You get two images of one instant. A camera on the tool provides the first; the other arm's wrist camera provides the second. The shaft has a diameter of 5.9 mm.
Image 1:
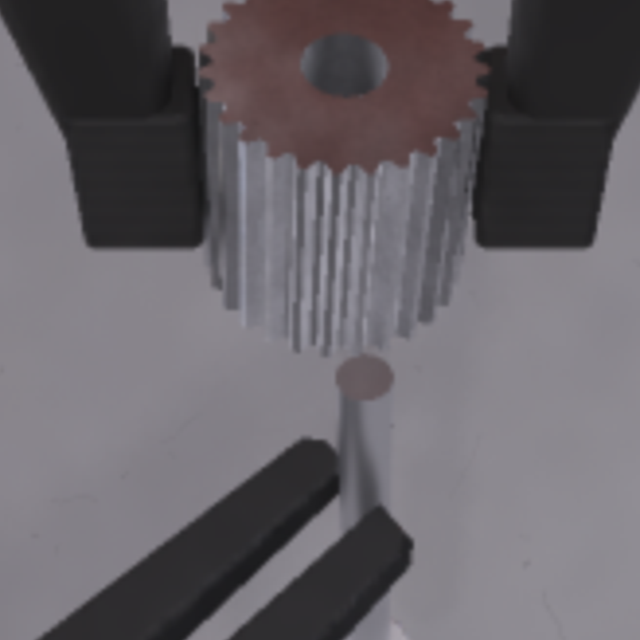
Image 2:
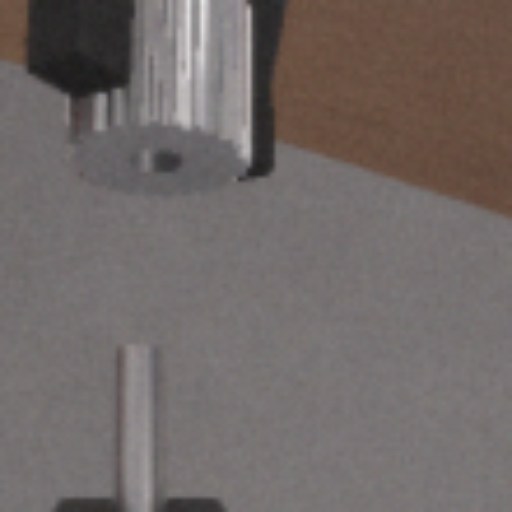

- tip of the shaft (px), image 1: [364, 377]
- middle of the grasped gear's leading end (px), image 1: [333, 255]
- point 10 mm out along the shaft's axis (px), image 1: [363, 310]
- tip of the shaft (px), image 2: [139, 350]
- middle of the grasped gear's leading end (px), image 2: [156, 161]
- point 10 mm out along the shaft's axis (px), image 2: [139, 270]
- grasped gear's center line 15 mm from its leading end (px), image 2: [160, 53]
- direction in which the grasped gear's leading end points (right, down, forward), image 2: [-0.04, 0.97, -0.23]
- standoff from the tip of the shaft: 22.5 mm
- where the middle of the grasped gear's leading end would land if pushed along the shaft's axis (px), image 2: [157, 341]
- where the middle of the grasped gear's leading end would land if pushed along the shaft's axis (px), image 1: [338, 413]
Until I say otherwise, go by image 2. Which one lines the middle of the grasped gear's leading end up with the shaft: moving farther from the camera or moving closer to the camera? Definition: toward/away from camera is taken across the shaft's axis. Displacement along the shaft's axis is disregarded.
farther
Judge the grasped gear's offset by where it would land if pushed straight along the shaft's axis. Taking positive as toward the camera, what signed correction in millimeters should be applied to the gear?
-4.6 mm
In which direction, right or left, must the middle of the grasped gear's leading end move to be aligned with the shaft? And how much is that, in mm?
2.1 mm left
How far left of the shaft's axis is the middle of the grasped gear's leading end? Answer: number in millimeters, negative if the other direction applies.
-2.1
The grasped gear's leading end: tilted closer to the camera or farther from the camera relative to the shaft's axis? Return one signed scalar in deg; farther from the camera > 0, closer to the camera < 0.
-3
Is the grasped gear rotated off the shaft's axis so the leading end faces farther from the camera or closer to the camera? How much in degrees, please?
3° closer
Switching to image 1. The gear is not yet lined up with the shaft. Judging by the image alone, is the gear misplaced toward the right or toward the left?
Toward the left
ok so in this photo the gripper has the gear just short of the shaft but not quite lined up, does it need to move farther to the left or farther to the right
farther to the right
